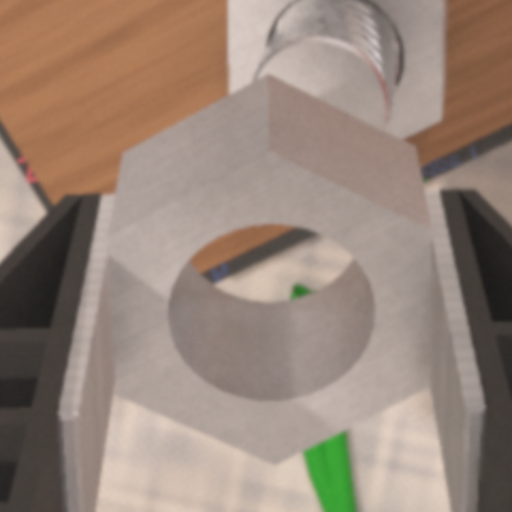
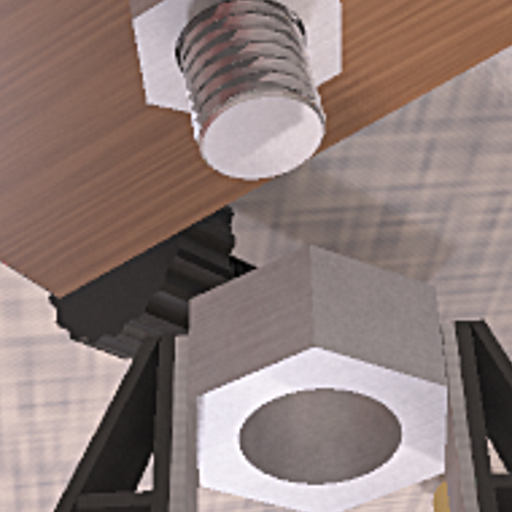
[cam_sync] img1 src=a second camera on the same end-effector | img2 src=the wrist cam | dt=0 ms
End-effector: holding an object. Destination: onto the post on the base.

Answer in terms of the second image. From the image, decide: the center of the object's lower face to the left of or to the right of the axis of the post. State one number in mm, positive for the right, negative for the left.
0.7
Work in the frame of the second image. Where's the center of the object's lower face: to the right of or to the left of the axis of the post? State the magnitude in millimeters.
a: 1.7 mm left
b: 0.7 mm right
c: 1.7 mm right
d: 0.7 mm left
b
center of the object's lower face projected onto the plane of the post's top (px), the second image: (269, 139)
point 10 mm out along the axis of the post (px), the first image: (306, 141)
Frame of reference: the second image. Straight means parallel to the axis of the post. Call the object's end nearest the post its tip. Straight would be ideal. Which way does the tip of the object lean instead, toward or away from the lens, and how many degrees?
Away from the lens, 7°
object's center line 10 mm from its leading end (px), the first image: (271, 288)
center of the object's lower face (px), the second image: (315, 335)
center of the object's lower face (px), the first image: (271, 221)
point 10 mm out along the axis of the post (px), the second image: (277, 202)
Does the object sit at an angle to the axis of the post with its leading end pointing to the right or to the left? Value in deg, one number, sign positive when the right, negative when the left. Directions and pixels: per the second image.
8
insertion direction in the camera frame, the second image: [-0.21, -0.78, 0.58]
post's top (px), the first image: (318, 105)
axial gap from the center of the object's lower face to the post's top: 28.8 mm
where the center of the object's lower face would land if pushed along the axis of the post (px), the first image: (311, 103)
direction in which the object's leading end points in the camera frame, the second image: [-0.05, -0.73, 0.68]
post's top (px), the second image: (262, 139)
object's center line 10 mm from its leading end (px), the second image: (319, 410)
